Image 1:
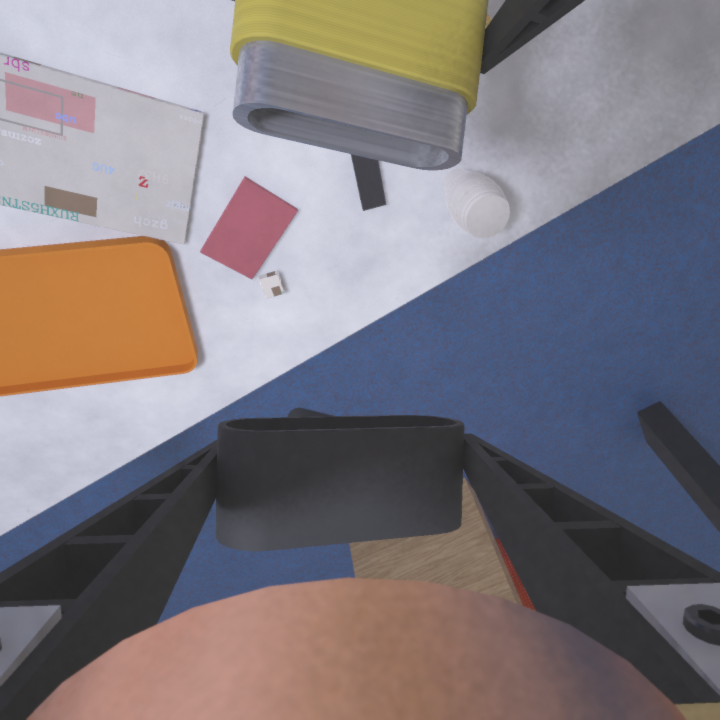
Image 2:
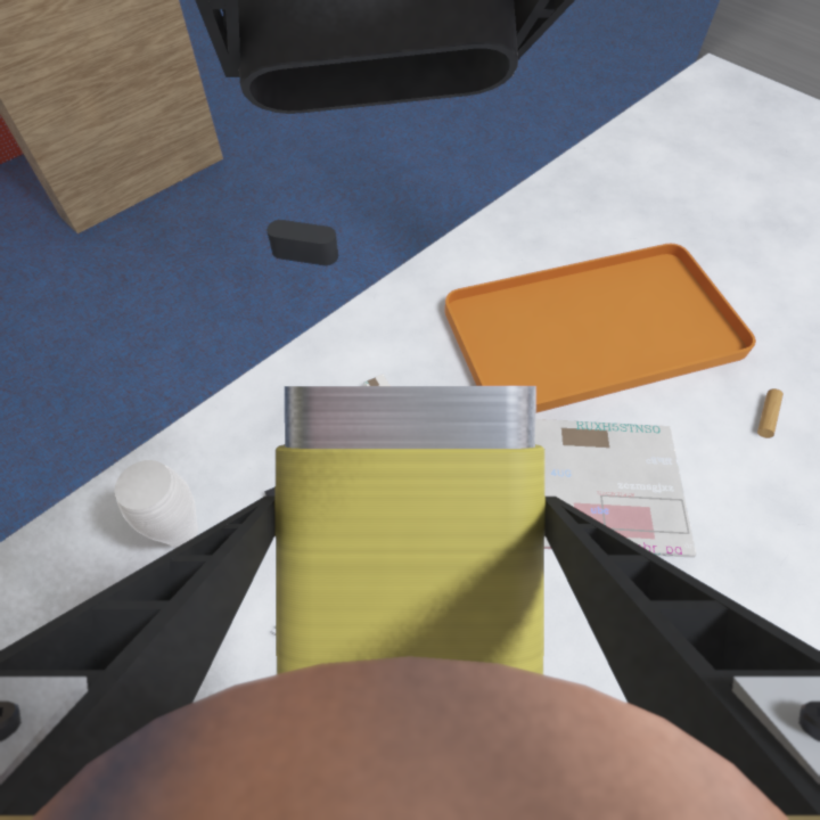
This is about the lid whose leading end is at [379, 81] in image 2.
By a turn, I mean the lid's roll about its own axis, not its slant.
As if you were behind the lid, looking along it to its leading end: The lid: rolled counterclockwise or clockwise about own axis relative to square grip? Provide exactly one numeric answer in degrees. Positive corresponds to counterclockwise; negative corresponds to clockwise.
-16.8
